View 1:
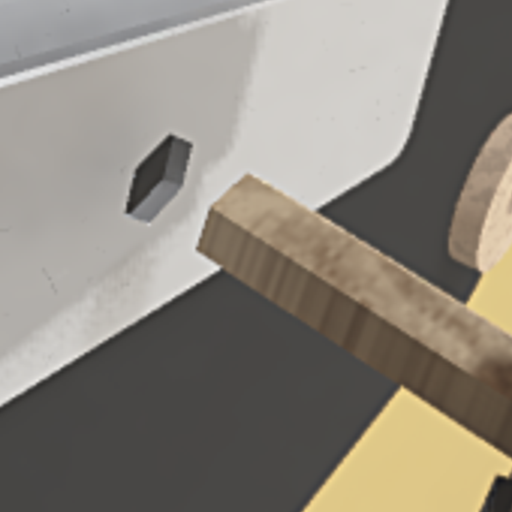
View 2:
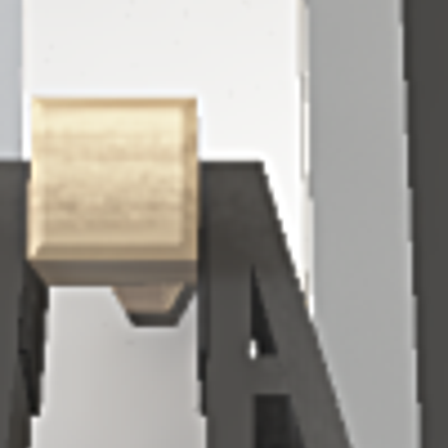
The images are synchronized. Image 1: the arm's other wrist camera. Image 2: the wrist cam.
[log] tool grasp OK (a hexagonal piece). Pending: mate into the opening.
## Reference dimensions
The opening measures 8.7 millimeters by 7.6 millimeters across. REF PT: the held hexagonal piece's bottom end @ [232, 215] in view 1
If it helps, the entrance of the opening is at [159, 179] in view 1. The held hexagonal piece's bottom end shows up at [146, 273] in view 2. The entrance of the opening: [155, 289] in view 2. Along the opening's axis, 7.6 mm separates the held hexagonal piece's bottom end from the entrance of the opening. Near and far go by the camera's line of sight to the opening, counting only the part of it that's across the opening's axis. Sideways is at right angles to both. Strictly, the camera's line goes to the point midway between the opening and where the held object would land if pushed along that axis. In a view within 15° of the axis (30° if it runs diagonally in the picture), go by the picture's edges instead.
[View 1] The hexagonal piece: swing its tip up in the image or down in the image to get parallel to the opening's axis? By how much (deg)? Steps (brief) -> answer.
Tip at [232, 215]
20 mm back along its center line: [425, 339]
If it were straight, that would be at [441, 314]
The difference has a component of 28.7 px down in the image
At about 13.28 px/mm, that's 28.7 / 13.28 = 2.2 mm
Its tail end leans asin(2.2 / 20) = 6° that way, so its tip points up in the image
=> down, 6°
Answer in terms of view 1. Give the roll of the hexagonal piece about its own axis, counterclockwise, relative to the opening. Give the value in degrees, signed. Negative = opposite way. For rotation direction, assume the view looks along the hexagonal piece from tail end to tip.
0
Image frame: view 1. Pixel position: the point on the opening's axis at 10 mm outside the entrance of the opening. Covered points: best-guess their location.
[257, 225]
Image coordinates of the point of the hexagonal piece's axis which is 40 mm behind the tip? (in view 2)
[119, 195]
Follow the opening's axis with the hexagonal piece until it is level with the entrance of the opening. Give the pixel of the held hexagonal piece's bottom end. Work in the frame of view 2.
[156, 290]
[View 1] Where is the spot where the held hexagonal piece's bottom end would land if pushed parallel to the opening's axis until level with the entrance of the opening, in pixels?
[158, 180]
